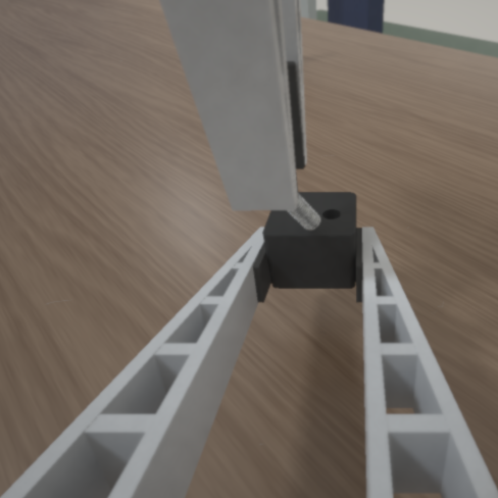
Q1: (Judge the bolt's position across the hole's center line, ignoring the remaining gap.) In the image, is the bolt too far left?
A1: Yes
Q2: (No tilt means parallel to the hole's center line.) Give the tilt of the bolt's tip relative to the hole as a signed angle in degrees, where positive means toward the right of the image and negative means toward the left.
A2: +24°
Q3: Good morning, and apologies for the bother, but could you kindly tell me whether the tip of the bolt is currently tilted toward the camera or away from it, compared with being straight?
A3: Away
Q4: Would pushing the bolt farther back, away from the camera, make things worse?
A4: No
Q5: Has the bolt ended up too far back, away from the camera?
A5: No
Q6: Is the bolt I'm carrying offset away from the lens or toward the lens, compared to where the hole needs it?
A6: It's offset toward the lens.
